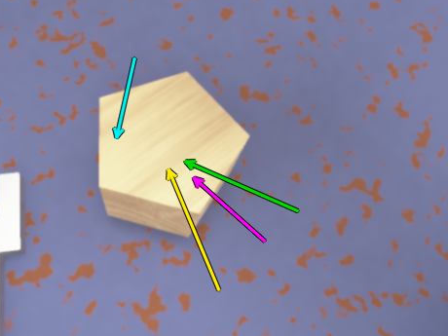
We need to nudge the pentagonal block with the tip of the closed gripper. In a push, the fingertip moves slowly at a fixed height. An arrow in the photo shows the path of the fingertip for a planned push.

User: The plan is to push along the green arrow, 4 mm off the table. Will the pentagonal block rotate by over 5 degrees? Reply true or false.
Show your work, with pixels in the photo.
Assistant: The push goes from [297, 210] to [186, 161].
In the photo, it goes mostly left.
The center of mass is at [164, 158]. Projected to the push's height, it's at [163, 171].
The push's line passes above the center of mass.
Pushing left, above the center of mass, turns it counterclockwise.
Answer: true
